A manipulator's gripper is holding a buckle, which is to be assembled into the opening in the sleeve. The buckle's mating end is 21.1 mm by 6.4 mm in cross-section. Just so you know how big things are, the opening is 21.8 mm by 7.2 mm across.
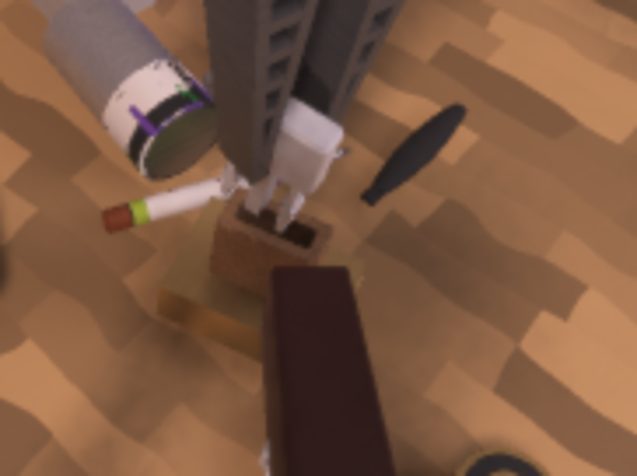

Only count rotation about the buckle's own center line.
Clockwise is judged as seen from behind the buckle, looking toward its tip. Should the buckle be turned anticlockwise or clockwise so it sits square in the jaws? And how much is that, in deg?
20° clockwise
